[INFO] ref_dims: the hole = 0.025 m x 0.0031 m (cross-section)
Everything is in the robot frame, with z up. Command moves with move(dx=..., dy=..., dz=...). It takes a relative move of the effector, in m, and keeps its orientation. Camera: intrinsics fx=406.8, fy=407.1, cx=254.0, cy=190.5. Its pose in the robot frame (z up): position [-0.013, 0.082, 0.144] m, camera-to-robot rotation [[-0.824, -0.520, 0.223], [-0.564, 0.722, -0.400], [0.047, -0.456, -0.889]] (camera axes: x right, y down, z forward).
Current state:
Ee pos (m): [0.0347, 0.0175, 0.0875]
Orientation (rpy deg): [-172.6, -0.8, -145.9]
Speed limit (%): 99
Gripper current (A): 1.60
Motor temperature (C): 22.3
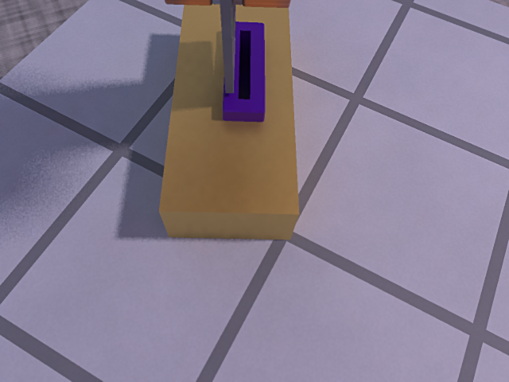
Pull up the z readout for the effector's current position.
0.0875

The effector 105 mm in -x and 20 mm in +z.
move(dx=-0.1050, dy=0.0000, dz=0.0200)

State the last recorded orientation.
[-172.6, -0.8, -145.9]

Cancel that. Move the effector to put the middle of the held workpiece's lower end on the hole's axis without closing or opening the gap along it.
move(dx=-0.0032, dy=-0.0020, dz=0.0000)
